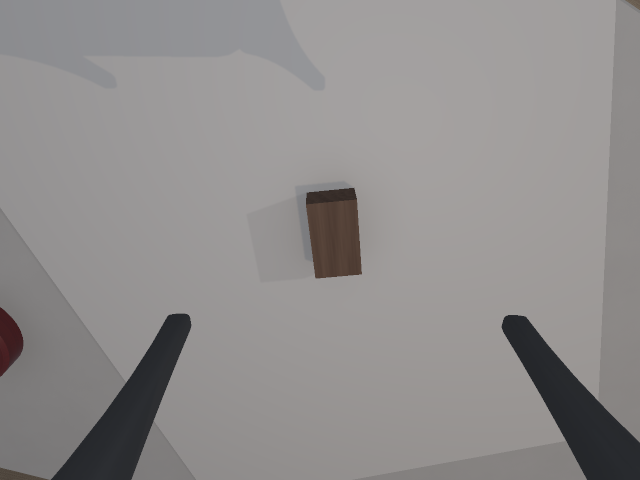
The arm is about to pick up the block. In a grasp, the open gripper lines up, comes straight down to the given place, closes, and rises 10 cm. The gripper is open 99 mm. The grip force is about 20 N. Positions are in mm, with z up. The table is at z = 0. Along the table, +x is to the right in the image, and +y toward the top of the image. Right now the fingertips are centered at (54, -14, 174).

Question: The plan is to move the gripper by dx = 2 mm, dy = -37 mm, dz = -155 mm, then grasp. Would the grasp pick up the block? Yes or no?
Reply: Yes

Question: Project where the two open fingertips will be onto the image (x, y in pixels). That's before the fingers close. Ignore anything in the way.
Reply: (263, 220) and (404, 221)

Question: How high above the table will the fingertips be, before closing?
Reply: 18 mm

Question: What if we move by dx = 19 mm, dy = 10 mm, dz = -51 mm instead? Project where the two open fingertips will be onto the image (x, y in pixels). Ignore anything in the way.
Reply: (268, 223) and (503, 225)

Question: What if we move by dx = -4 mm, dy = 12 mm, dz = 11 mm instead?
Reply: (158, 312) and (512, 313)

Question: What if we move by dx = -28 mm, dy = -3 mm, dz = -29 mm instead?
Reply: (140, 278) and (398, 279)

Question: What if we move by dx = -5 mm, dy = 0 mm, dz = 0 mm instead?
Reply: (175, 321) and (487, 322)
